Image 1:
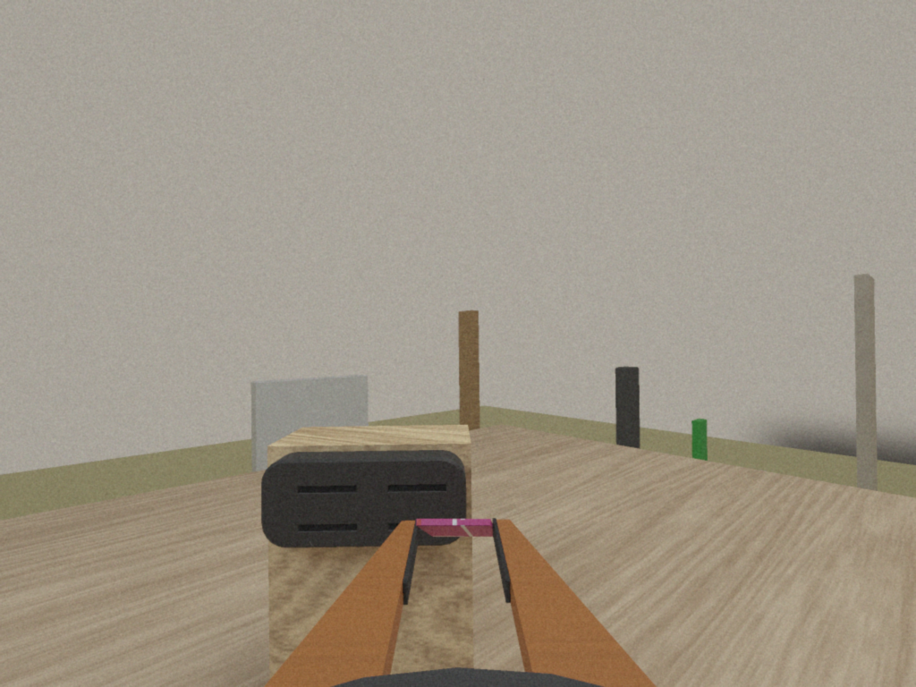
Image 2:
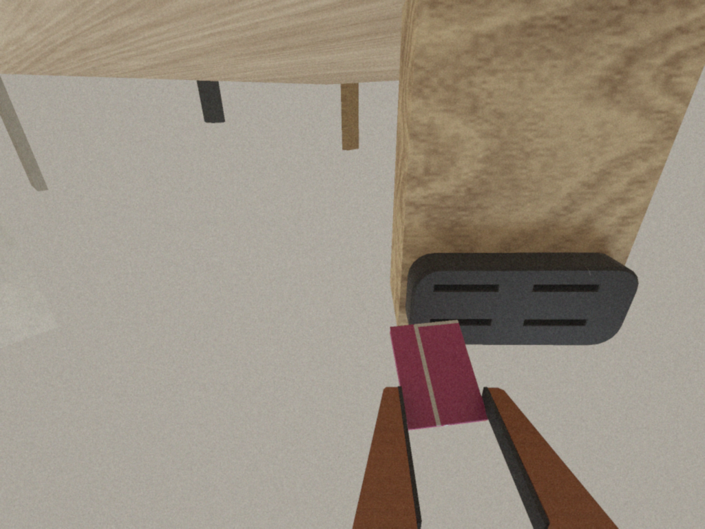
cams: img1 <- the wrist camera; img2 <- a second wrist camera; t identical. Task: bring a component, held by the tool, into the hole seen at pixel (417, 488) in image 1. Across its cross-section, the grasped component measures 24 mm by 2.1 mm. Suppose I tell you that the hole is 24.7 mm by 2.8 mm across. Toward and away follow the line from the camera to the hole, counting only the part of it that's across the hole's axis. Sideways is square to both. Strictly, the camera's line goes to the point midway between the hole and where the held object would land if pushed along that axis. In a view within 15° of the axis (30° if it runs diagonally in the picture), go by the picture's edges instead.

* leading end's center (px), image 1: [463, 533]
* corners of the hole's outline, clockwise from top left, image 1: [388, 485], [446, 484], [446, 491], [388, 492]
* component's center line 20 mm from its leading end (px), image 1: [457, 527]
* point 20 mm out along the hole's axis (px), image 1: [412, 505]
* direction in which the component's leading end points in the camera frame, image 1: [0.12, 0.50, 0.86]
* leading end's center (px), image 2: [423, 324]
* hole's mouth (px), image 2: [460, 322]
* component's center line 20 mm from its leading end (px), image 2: [437, 383]
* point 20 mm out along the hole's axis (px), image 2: [476, 356]
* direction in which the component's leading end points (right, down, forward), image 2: [-0.11, -0.83, 0.55]
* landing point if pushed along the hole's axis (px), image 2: [415, 297]
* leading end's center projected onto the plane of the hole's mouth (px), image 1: [462, 515]
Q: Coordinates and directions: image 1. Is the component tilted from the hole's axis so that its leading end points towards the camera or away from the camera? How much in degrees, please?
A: 29 deg away
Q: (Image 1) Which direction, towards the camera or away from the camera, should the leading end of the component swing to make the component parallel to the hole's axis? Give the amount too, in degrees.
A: 29 deg towards
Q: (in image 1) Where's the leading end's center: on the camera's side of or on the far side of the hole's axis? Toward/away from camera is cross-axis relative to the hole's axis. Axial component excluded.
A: far side
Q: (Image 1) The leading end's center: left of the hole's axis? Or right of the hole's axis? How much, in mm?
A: 20 mm right
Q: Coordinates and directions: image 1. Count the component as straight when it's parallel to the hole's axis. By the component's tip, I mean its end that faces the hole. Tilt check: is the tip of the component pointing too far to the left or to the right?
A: right
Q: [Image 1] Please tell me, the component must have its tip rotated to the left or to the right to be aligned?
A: To the left.
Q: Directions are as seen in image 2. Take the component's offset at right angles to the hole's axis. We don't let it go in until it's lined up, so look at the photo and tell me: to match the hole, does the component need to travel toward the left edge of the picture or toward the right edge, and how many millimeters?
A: Toward the right edge, 13 mm
